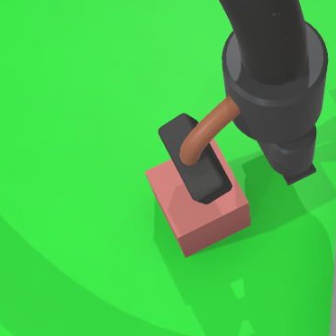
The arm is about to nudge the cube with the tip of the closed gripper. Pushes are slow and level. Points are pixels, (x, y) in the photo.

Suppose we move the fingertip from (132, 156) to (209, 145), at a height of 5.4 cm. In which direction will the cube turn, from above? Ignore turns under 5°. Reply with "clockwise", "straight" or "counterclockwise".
clockwise
